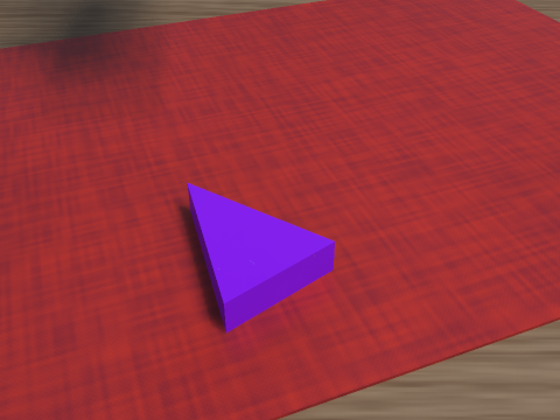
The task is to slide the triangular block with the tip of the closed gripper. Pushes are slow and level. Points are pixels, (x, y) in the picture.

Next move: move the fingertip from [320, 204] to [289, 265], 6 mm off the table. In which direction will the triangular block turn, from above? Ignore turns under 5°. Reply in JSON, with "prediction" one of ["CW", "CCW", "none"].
{"prediction": "CW"}
